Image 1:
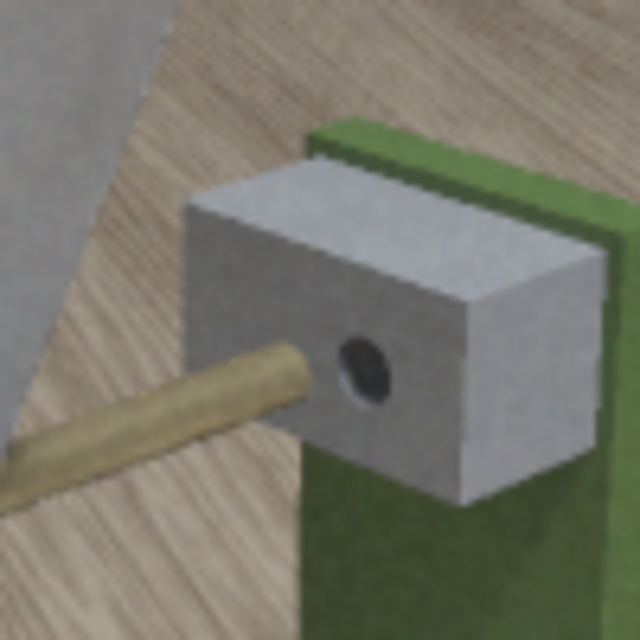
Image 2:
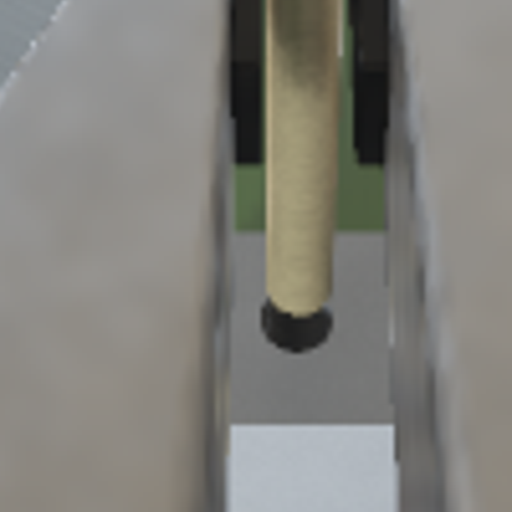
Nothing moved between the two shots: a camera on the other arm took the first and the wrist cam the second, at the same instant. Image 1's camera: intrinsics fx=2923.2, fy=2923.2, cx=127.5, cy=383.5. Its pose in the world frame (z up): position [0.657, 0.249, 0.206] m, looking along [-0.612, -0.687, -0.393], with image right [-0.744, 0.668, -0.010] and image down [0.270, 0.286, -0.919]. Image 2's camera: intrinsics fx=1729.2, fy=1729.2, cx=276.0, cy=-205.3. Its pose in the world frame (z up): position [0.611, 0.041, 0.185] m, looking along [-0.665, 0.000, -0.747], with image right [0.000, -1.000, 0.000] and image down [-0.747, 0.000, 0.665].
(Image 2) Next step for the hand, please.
Move the gripped component 3.3 mm further from the camera. Then guide it straight in.

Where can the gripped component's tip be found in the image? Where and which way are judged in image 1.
(287, 373)

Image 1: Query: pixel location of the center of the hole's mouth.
(363, 372)

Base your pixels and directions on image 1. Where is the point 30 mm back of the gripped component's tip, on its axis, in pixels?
(82, 450)

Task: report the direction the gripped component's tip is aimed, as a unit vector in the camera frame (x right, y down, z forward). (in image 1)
[0.74, -0.27, 0.61]

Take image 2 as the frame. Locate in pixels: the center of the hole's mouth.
(296, 319)

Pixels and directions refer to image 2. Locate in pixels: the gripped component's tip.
(299, 285)

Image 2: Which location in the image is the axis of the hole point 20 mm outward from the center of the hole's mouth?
(298, 217)

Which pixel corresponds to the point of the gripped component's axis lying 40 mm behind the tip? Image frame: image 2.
(303, 46)

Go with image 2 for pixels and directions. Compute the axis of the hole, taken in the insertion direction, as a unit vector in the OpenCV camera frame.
[0.00, 0.75, 0.66]

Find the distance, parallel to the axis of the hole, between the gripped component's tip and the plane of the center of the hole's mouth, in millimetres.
12.1 mm

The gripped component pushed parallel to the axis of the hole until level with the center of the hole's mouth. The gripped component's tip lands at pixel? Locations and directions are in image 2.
(298, 344)

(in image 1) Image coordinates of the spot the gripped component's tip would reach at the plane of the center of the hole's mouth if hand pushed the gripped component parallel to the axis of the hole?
(363, 344)

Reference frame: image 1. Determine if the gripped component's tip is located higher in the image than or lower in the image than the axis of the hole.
Higher
